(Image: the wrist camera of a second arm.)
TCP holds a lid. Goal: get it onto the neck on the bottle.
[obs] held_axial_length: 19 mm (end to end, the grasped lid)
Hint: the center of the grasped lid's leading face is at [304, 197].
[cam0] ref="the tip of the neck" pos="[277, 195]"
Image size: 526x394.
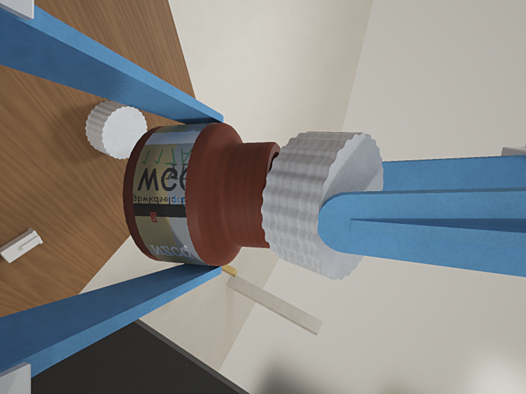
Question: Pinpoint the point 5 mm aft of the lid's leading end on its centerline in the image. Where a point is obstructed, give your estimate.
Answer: [316, 200]

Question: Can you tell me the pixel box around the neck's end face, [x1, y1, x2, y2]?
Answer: [265, 144, 286, 246]

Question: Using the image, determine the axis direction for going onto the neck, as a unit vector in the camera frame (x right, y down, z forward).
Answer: [-0.97, -0.01, 0.25]

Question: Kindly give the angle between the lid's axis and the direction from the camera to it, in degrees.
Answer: 58

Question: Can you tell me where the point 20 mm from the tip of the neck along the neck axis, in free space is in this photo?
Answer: [330, 196]

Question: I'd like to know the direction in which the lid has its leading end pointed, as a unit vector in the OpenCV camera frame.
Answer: [-0.74, -0.17, 0.65]

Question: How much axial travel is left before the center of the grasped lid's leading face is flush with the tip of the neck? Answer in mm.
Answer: 11.2 mm

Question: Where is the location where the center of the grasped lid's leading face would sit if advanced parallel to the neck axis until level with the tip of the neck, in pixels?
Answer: [274, 197]

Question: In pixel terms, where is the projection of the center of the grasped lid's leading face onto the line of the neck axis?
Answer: [306, 195]

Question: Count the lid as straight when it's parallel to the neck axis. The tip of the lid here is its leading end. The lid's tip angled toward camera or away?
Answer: away

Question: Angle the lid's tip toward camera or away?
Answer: toward

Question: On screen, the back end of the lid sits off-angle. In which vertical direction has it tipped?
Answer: Down

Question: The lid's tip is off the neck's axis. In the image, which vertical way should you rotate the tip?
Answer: Down

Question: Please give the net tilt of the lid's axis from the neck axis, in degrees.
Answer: 28
